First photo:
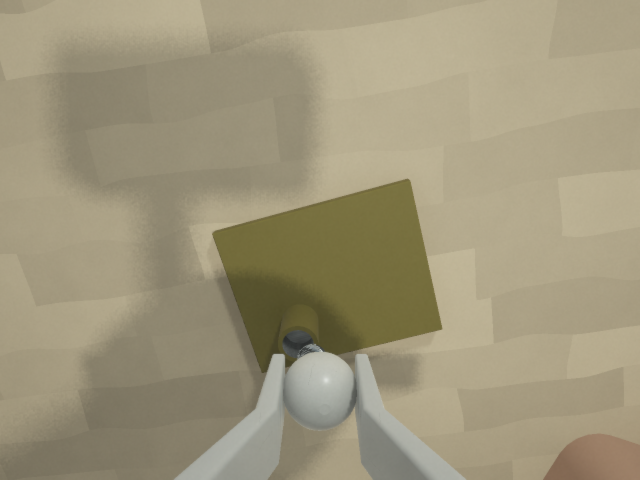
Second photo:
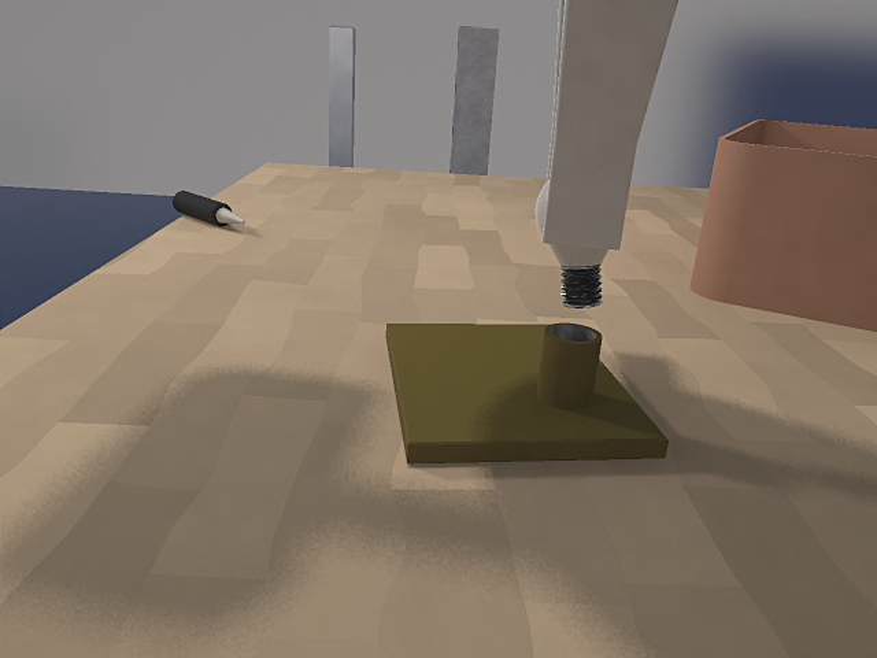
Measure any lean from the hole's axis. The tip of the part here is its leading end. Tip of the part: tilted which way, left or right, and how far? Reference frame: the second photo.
9.1° to the right
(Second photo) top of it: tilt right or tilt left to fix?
right
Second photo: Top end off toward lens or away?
away
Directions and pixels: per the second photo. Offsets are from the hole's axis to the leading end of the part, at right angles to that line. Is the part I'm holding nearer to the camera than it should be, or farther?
It's farther than it should be.
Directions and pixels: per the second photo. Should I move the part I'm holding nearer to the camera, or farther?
I should move it nearer.
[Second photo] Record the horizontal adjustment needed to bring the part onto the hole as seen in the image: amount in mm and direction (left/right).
1.3 mm left
